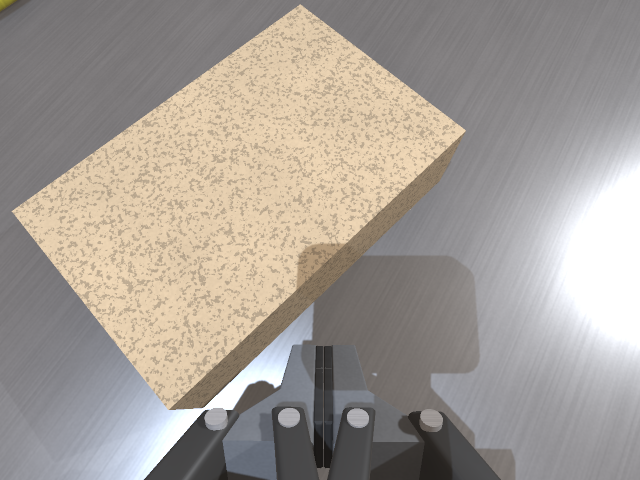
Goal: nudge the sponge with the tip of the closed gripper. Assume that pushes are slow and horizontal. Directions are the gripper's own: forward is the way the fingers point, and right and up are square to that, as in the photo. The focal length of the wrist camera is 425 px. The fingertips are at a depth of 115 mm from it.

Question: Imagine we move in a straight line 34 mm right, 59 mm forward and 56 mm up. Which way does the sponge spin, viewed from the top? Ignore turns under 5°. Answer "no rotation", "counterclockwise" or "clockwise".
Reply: counterclockwise

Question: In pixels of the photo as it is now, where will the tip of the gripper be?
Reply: [425, 117]

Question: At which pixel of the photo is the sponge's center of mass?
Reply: [254, 194]
